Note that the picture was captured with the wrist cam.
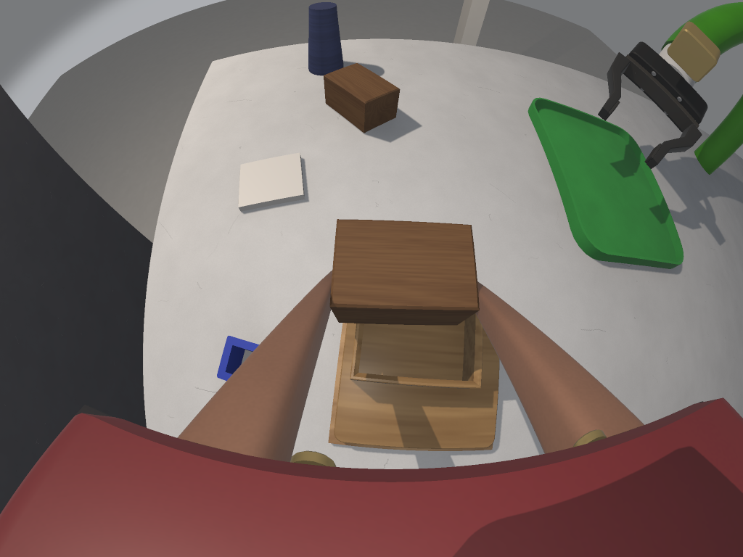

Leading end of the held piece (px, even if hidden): (398, 287)
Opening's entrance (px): (421, 339)
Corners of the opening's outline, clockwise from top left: (367, 296), (477, 308), (475, 380), (358, 372)
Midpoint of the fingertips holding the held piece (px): (400, 276)
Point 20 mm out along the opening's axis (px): (432, 331)
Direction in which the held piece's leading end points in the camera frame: [0.00, 0.32, 0.95]
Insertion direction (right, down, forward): [-0.05, 0.34, 0.94]
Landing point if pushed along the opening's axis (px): (397, 290)
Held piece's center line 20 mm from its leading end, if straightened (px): (405, 271)
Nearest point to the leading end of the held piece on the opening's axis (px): (423, 338)
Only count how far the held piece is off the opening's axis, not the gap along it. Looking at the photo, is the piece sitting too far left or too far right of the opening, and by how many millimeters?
Too far left, 10.1 mm
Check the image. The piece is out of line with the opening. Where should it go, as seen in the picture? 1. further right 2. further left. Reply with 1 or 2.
1
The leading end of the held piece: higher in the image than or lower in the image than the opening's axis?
Higher
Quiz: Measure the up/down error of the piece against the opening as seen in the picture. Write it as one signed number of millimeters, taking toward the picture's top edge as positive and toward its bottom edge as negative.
+22.7 mm
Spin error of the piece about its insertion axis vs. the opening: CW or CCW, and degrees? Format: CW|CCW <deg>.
CCW 4
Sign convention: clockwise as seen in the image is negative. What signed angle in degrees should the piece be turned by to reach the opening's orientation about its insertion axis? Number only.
-4
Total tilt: 3 deg
